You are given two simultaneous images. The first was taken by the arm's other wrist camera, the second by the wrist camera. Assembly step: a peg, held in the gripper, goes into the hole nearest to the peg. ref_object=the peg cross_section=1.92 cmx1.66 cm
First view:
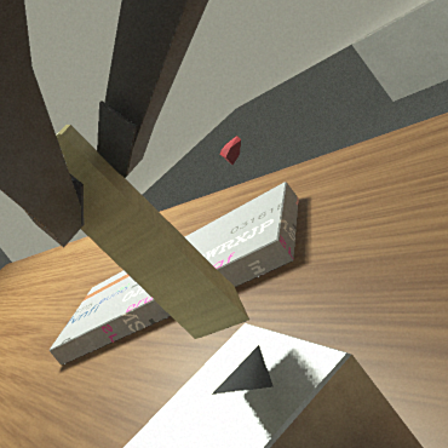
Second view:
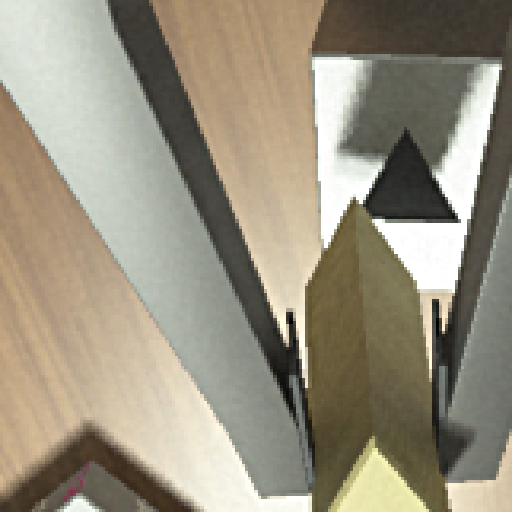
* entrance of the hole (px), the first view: [246, 374]
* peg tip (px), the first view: [227, 316]
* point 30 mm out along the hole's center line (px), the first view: [176, 284]
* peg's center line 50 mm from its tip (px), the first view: [97, 188]
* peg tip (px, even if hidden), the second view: [358, 252]
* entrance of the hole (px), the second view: [406, 191]
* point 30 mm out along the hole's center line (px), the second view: [393, 282]
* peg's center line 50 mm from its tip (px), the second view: [373, 428]
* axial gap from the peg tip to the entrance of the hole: 12.1 mm
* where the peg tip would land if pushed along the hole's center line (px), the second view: [365, 217]
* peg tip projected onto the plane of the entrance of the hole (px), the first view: [254, 350]

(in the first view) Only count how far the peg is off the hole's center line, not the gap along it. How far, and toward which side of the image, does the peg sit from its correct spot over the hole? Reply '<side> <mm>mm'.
right 5.5mm

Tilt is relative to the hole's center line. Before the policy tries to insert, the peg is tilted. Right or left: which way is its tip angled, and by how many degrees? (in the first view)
Right, 7.4 degrees

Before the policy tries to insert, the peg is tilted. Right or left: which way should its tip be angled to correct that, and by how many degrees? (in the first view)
Left, 7.4 degrees

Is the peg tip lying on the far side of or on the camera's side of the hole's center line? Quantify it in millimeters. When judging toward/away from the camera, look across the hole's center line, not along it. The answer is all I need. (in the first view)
far side, 7.0 mm

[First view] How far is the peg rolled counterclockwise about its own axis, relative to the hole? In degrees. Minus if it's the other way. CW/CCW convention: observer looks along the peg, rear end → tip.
2.5

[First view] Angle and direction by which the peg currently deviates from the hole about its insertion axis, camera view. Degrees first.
2.5° counterclockwise

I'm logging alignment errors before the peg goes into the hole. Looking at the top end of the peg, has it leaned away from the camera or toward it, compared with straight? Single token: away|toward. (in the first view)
toward

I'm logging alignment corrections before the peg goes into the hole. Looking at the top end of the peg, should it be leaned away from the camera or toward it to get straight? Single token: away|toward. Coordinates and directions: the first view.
away

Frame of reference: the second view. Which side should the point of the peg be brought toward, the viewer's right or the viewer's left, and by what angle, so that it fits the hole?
The viewer's right, 7.8°

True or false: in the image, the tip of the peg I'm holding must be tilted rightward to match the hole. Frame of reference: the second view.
True
